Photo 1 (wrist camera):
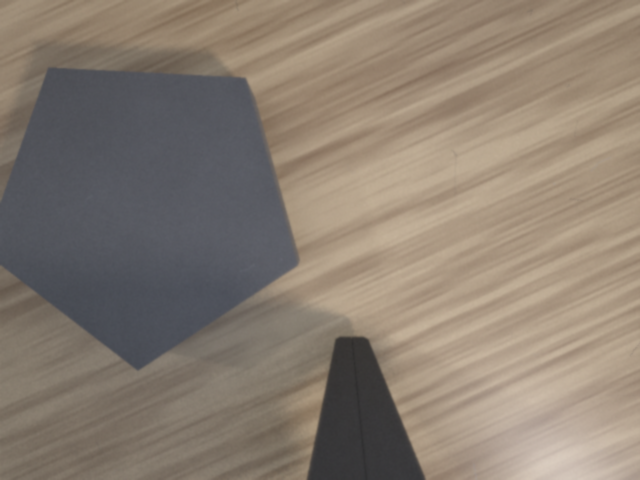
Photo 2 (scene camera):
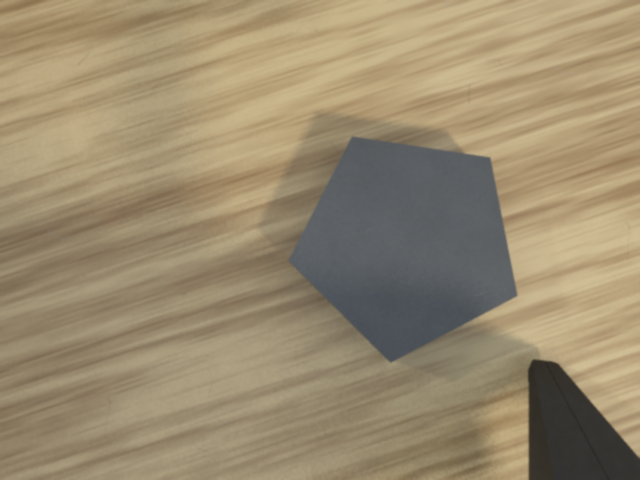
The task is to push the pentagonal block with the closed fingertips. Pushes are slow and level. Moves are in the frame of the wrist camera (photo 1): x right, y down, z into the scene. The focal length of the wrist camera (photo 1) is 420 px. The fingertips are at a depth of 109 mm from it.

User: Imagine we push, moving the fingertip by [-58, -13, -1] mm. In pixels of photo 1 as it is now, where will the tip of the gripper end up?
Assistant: [124, 289]

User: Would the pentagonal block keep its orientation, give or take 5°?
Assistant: No

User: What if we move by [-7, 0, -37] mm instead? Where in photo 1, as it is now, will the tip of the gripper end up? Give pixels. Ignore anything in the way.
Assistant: [328, 392]

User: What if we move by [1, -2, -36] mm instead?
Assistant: [369, 378]

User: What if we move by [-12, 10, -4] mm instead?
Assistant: [305, 384]

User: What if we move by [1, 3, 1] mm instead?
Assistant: [355, 352]
